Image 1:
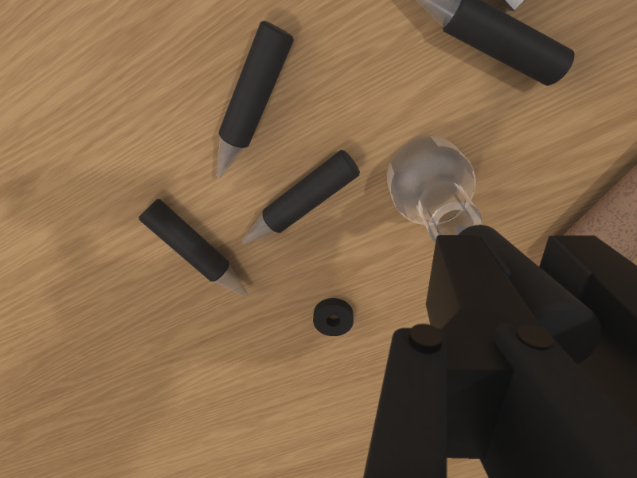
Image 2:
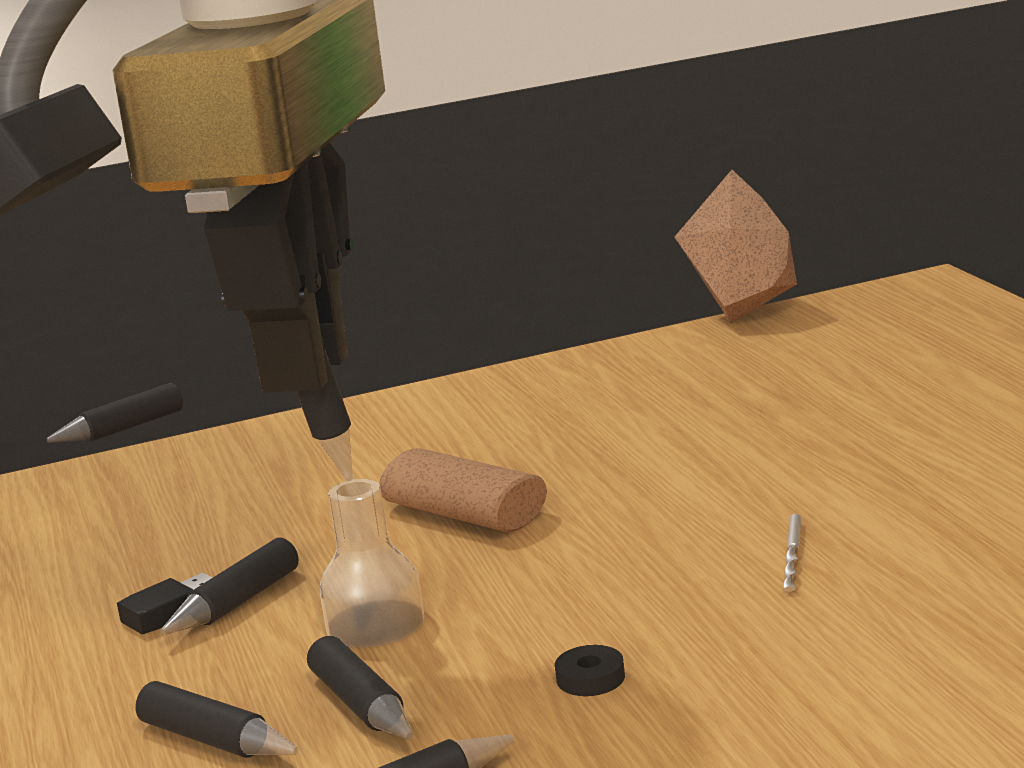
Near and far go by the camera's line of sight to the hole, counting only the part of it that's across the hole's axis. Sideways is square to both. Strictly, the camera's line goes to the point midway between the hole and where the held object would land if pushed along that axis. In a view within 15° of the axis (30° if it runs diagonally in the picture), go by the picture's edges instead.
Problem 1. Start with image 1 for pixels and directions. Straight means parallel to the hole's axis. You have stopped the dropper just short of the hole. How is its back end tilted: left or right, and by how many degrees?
Right, 4.5°
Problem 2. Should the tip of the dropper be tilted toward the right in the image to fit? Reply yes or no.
yes
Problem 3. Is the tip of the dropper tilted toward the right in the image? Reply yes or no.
no
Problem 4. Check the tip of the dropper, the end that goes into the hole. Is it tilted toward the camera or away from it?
Away from it
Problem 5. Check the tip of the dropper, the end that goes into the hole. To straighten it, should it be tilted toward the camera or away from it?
Toward the camera
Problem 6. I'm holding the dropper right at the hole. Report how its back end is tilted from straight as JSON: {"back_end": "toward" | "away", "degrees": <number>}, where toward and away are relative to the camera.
{"back_end": "toward", "degrees": 9.1}
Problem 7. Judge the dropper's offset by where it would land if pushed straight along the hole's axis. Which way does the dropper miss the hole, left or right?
right
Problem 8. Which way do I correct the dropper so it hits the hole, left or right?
left
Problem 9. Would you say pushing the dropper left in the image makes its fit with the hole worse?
No
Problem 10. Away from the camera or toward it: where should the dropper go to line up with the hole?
Away from it
